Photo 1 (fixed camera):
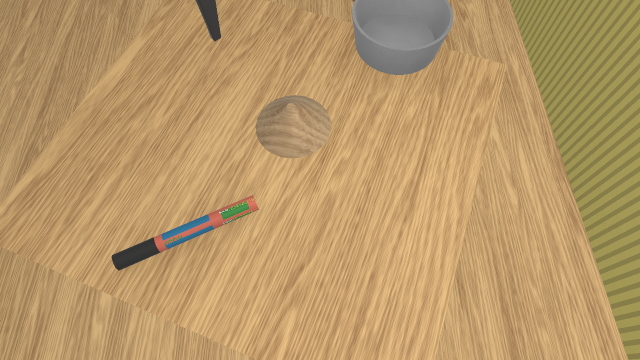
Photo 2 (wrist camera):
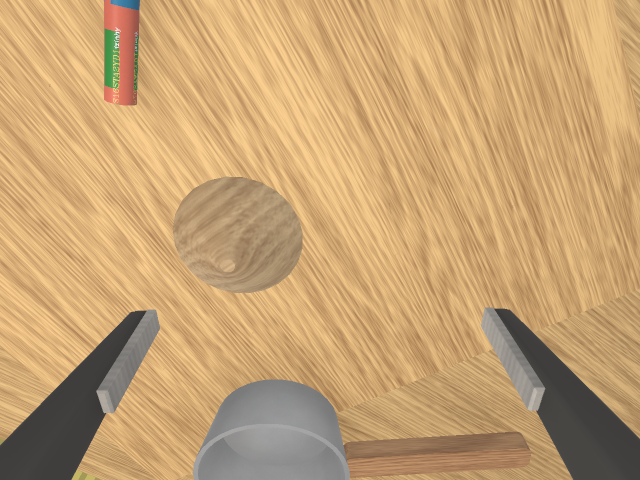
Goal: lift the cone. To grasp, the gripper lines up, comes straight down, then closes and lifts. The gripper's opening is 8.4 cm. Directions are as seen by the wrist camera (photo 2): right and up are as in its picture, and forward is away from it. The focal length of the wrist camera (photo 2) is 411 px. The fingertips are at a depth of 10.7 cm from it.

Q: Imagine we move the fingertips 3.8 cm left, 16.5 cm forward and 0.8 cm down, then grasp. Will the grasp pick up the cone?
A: No.

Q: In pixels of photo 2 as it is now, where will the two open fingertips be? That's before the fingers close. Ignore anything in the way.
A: (198, 283) and (326, 282)

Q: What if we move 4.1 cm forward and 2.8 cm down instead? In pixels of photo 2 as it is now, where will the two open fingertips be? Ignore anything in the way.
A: (203, 375) and (437, 373)

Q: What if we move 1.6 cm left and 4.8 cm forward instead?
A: (165, 294) and (389, 292)

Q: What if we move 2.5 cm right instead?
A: (254, 318) and (577, 316)

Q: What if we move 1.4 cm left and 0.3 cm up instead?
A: (103, 308) and (426, 306)

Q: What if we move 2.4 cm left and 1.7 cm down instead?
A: (68, 383) and (391, 381)

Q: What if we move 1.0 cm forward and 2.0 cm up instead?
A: (172, 239) and (468, 237)

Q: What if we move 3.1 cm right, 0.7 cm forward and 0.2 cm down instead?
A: (279, 320) and (583, 318)
